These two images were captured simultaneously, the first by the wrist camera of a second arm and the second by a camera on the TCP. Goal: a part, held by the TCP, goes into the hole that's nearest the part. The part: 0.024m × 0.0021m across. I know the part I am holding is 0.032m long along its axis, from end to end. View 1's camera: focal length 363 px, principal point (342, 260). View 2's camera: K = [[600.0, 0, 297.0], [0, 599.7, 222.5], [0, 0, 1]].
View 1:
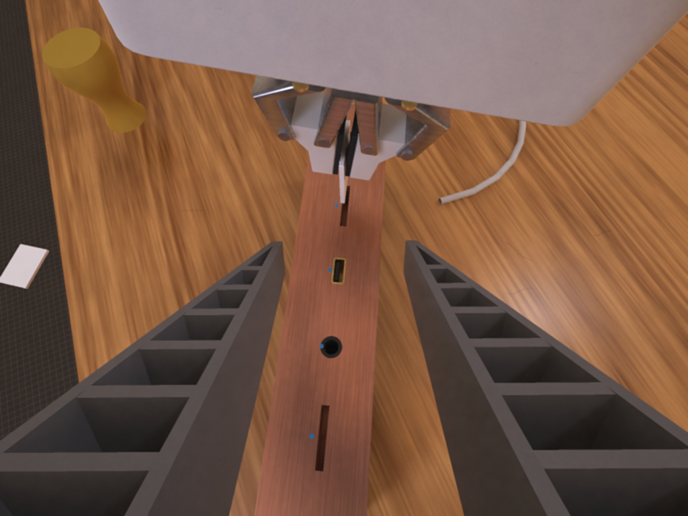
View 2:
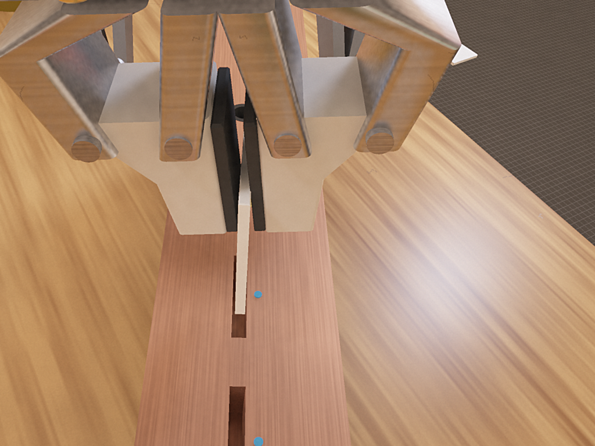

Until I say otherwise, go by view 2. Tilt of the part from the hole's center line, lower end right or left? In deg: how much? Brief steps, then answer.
Lower end at (242, 272)
30 mm back along its center line: (246, 170)
If it were straight, that would be at (251, 174)
The difference has a component of 4.9 px left
At about 5.2 px/mm, that's 4.9 / 5.2 = 0.9 mm
Its top leans asin(0.9 / 30) = 2° that way, so its lower end points right
So: 2° right

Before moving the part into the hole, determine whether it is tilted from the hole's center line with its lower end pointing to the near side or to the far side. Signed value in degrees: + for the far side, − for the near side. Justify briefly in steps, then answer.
Lower end at (242, 272)
30 mm back along its center line: (246, 170)
If it were straight, that would be at (251, 174)
The difference has a component of 3.9 px to the far side
At about 3.45 px/mm, that's 3.9 / 3.45 = 1.1 mm
Its top leans asin(1.1 / 30) = 2° that way, so its lower end points to the near side
So: -2

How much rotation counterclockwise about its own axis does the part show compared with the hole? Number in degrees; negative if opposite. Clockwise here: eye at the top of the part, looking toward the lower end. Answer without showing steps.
-2

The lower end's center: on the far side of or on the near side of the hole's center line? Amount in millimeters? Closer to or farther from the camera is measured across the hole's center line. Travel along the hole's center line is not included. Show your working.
View 2: lower end at (242, 272), hole at (239, 294)
View 1: lower end at (345, 182), hole at (345, 205)
Let g be the gap along the axis, d the offset away from view 2's camera, and s the offset to the right in view 2
s ≈ 0.2 mm
In view 2 it looks 5.1 mm out along the axis: 0.6 g + 0.8 d = 5.1
In view 1 it looks 11.5 mm out along the axis: 0.51 g - 0.84 d + 0.16 s = 11.5
Solving: g = 14.8 mm, d = -4.7 mm
So: 4.7 mm to the near side
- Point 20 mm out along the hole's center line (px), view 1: (343, 184)
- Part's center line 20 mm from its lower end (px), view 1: (344, 159)
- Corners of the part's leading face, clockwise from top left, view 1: (345, 162), (349, 163), (344, 203), (340, 203)
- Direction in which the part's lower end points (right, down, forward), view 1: [0.01, 0.34, 0.94]
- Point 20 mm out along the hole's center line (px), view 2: (244, 241)
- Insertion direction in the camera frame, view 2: [-0.12, 0.69, 0.72]
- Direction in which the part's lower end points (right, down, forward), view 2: [-0.09, 0.72, 0.69]
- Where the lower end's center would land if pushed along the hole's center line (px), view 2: (239, 309)
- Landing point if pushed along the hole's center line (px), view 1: (346, 198)
